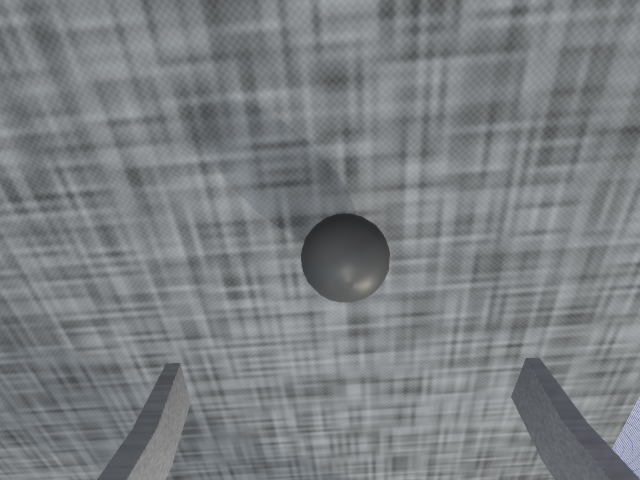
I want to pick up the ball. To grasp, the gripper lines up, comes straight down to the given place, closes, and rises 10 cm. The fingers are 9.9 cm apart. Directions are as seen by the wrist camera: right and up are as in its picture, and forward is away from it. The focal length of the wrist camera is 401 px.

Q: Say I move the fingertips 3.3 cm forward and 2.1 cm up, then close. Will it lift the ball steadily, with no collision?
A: No

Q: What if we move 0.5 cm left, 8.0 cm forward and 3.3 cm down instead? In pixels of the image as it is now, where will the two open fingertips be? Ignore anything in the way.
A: (230, 392) and (428, 389)

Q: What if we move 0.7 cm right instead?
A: (208, 383) and (540, 378)

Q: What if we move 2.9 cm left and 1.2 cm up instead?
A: (88, 343) and (421, 338)

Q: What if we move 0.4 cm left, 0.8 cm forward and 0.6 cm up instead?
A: (181, 356) and (493, 352)
